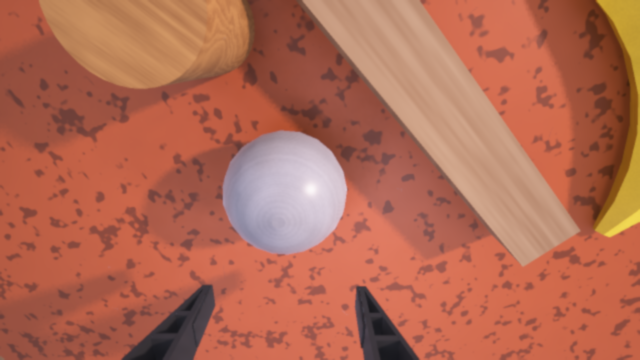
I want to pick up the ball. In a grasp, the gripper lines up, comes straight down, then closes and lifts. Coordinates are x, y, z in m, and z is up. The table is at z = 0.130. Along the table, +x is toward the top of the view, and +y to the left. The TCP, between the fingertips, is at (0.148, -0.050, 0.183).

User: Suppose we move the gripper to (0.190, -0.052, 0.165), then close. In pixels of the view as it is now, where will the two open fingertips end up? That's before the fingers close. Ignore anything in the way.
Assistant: (217, 194) and (358, 196)

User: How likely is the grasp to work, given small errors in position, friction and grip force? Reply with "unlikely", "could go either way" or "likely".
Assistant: likely
